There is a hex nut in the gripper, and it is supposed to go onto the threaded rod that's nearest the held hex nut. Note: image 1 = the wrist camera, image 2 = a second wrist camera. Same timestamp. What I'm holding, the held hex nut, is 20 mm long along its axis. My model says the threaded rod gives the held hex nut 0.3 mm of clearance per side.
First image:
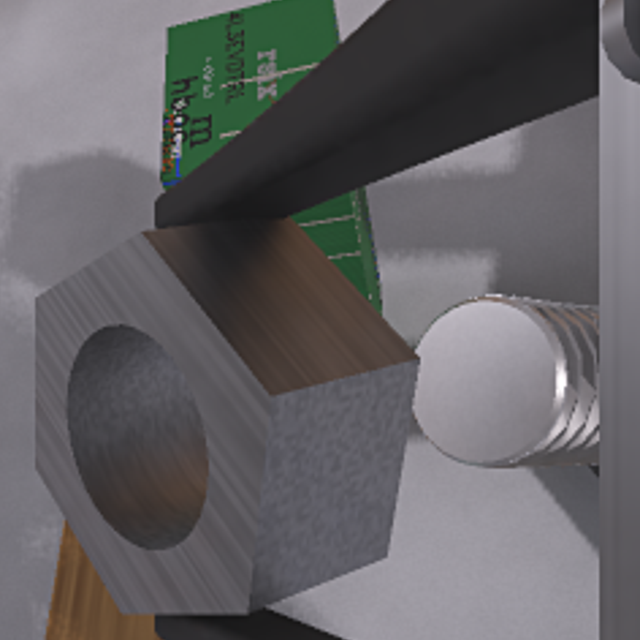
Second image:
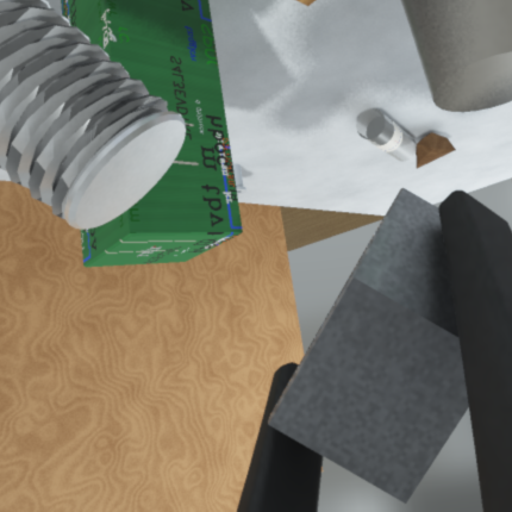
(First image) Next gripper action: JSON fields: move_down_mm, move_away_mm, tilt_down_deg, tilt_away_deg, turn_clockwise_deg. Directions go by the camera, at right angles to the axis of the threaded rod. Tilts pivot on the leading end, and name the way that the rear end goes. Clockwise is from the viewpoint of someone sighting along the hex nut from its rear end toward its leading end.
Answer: {"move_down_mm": -3.1, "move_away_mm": -2.1, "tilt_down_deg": -11, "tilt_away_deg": -1, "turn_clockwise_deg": 0}
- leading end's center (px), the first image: [268, 402]
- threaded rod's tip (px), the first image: [477, 381]
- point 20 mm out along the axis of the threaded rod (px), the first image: [379, 378]
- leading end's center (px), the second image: [332, 306]
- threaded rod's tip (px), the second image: [134, 174]
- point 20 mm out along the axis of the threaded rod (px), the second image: [235, 257]
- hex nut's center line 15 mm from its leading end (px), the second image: [413, 352]
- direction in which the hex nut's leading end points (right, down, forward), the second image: [-0.87, -0.50, 0.00]
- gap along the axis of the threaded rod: 37 mm
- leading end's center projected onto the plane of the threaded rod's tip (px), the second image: [152, 156]
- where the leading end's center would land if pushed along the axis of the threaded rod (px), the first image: [462, 404]
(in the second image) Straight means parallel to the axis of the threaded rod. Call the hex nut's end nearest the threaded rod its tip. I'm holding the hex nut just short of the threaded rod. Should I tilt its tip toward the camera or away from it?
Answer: Toward the camera.
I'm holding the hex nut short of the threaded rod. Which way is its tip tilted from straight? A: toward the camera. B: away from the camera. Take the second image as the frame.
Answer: B
